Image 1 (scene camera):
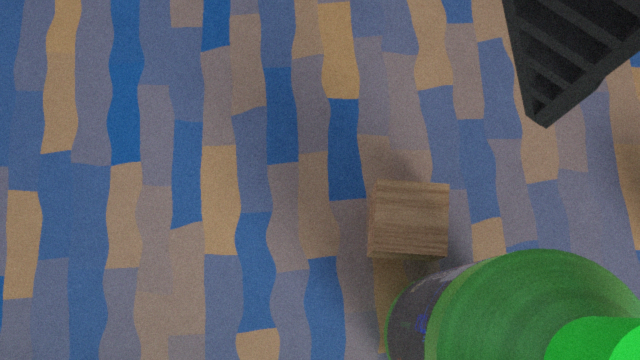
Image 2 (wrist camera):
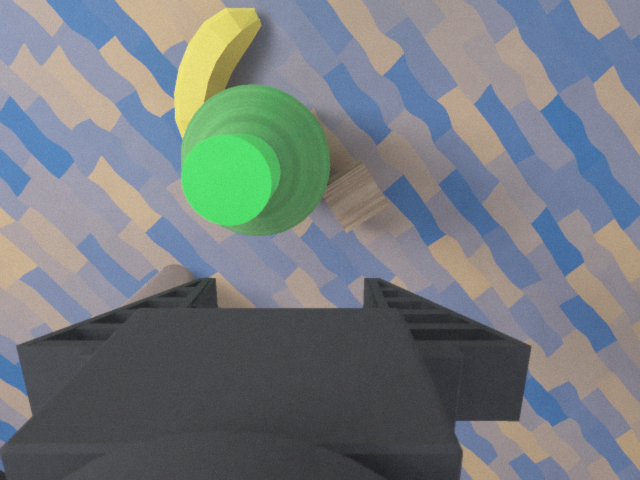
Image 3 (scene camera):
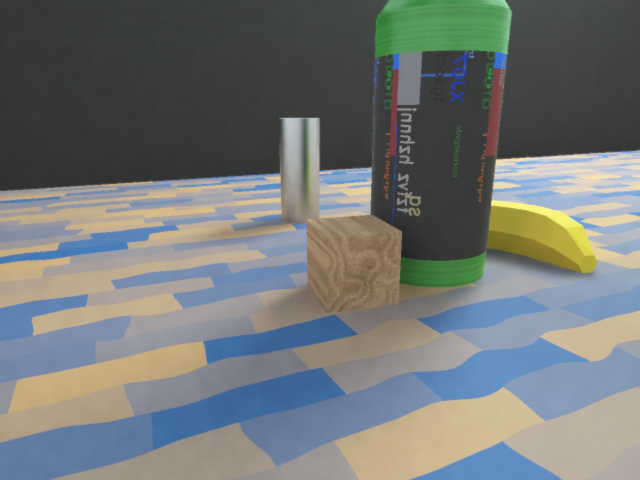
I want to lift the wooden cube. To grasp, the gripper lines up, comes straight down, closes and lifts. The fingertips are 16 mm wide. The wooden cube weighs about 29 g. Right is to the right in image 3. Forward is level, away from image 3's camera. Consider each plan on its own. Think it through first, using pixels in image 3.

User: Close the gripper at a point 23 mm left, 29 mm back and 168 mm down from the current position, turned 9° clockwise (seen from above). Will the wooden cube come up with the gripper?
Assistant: Open fingertips: (275, 285) and (325, 252)
Their height above the table: 11 mm
Way in: clear.
The fingers overlap it by 26 mm from their tips.
They meet a corner or a slope.
That's too steep for friction to hold.
Answer: No.

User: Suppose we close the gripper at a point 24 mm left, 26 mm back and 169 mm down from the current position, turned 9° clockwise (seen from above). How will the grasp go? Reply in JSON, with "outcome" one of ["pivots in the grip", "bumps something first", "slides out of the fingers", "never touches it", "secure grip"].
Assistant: Open fingertips: (275, 285) and (324, 252)
Their height above the table: 10 mm
Way in: clear.
The fingers overlap it by 27 mm from their tips.
They meet a corner or a slope.
That's too steep for friction to hold.
Answer: {"outcome": "slides out of the fingers"}
